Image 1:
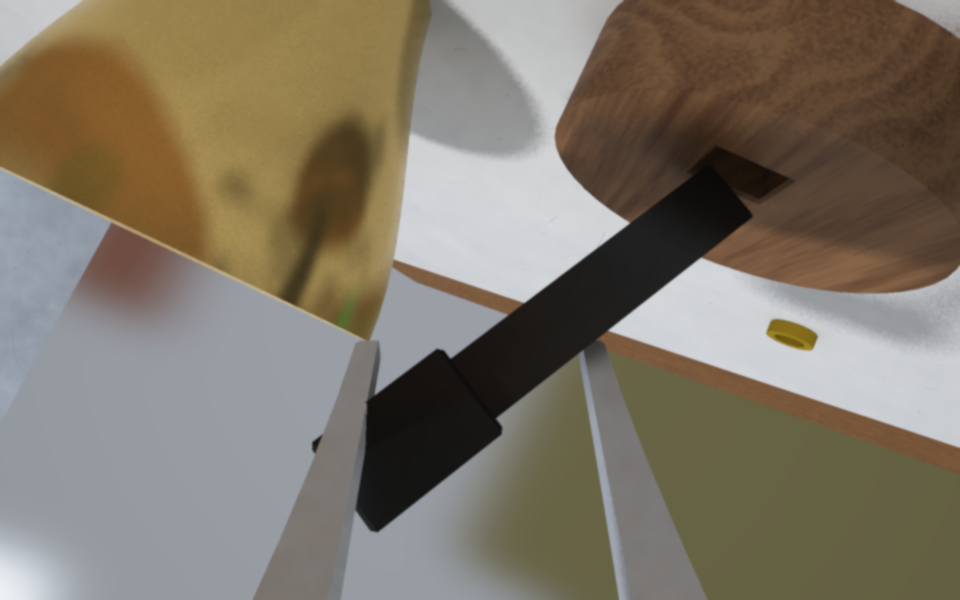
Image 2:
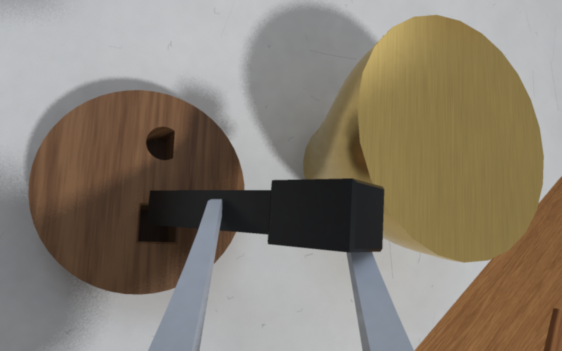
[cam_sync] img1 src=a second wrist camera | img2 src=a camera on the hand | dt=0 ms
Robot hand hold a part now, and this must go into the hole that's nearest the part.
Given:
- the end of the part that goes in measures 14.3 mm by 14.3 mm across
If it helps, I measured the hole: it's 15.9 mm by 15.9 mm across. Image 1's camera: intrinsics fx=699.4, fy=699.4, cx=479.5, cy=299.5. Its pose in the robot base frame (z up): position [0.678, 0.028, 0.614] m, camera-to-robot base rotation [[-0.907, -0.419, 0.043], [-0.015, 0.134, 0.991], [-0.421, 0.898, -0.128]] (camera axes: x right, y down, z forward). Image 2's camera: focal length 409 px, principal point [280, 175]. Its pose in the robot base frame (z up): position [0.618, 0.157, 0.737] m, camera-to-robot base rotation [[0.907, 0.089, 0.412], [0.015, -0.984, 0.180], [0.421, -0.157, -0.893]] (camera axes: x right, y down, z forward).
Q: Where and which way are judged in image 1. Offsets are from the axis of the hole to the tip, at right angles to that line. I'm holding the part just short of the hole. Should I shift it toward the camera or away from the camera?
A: I should shift it toward the camera.
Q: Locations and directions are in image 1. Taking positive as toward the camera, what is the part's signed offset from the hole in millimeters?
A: -6.3 mm
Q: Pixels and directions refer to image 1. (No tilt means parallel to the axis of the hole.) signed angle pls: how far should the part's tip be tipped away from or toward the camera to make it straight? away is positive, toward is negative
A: -11°
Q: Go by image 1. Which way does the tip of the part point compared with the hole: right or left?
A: Right
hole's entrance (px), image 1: [738, 176]
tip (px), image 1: [719, 199]
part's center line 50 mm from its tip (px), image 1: [541, 336]
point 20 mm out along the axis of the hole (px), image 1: [701, 261]
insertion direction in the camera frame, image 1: [0.42, -0.90, 0.13]
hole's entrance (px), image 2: [158, 223]
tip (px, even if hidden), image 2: [161, 208]
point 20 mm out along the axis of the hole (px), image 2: [166, 221]
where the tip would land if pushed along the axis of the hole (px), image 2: [160, 209]
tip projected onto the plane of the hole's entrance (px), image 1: [725, 185]
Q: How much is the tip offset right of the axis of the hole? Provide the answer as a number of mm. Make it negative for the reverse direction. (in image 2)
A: 0.3
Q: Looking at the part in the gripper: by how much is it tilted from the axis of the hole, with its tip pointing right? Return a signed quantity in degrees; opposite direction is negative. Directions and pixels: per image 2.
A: -28
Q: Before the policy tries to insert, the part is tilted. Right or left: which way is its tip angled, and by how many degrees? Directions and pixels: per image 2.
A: Left, 28 degrees
